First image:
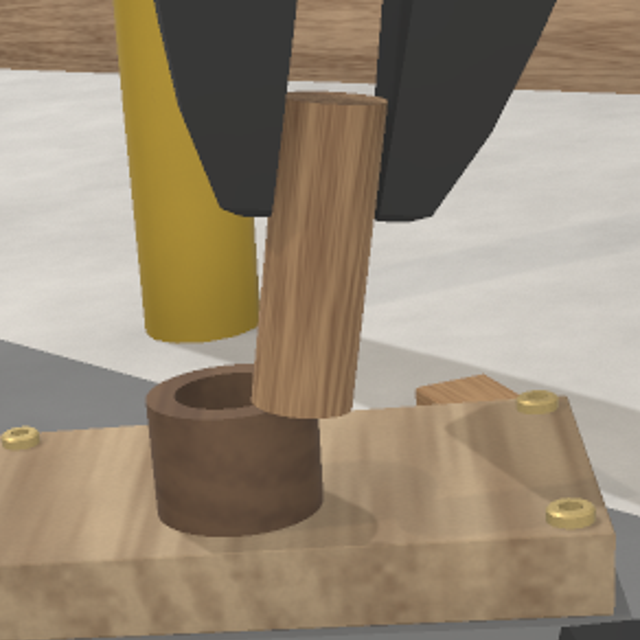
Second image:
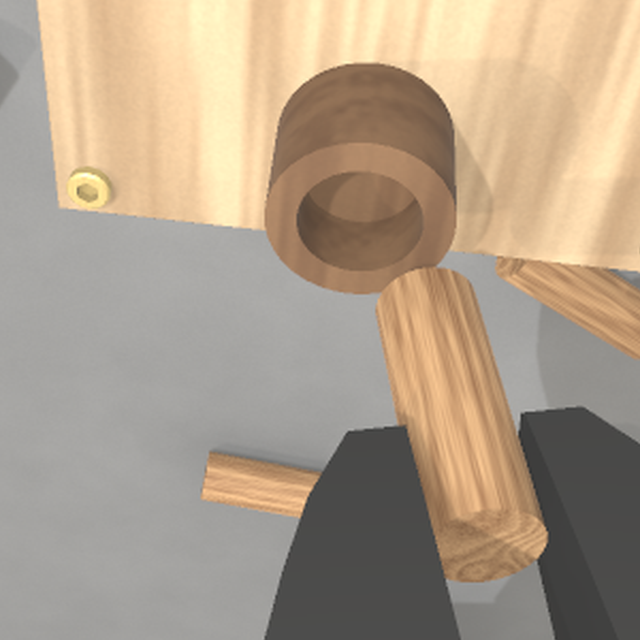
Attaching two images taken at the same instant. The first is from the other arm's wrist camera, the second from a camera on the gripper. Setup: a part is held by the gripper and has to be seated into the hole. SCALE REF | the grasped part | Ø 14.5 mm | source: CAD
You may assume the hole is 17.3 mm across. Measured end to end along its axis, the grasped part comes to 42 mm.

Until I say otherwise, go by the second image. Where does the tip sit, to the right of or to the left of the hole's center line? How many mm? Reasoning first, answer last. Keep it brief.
Tip at [425, 306], hole at [359, 223]
Gap along the axis ≈ 1.3 mm
Pushed straight in, it lands at [425, 300]
Its miss has a component of 68.4 px right
Scale that way ≈ 7.18 px/mm
Offset = 68.4 / 7.18 = 9.5 mm
Final answer: 9.5 mm right
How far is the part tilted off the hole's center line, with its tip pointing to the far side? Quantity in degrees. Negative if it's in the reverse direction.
2
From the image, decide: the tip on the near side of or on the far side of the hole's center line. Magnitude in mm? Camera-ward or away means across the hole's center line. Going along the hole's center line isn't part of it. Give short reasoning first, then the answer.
The second image: tip at [425, 306], hole at [359, 223]
The first image: tip at [301, 403], hole at [230, 390]
Let g be the gap along the axis, d the offset away from the second image's camera, and s the offset to the right in the second image
s ≈ 9.5 mm
In the second image it looks 11.2 mm out along the axis: 0.63 g + 0.77 d - 0.04 s = 11.2
In the first image it looks -2.9 mm out along the axis: 0.95 g - 0.31 d + 0.01 s = -2.9
Solving: g = 1.4 mm, d = 13.9 mm
Final answer: 13.9 mm to the far side
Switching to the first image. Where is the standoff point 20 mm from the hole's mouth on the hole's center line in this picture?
[219, 261]
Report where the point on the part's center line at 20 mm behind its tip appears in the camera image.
[315, 265]
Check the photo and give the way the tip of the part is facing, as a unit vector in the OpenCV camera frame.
[-0.03, 0.91, 0.41]
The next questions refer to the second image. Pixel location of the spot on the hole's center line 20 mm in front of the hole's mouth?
[353, 326]
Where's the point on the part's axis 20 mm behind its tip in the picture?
[450, 407]
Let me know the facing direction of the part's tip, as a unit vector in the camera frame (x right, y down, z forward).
[-0.07, -0.72, 0.69]
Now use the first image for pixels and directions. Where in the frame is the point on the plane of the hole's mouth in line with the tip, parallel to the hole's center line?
[302, 412]
